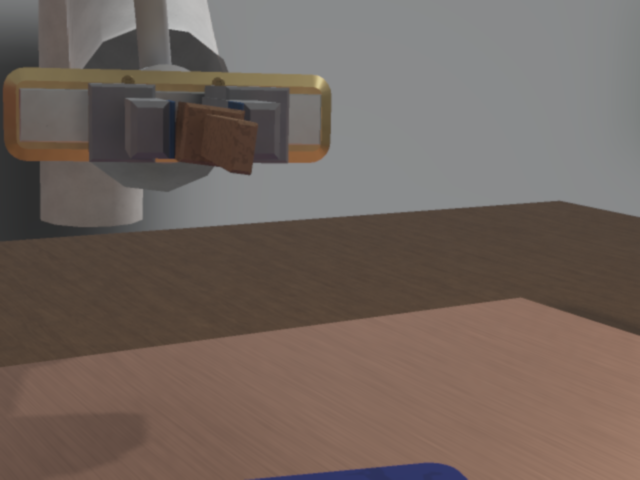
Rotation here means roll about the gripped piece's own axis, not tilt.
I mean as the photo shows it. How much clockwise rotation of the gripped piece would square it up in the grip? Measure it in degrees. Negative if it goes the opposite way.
-7
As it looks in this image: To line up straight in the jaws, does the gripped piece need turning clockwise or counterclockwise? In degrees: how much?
Counterclockwise, 7 degrees
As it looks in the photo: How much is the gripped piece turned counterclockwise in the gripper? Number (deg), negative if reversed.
-7
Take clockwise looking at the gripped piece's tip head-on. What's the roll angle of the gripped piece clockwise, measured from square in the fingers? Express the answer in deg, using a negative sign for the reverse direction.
+7
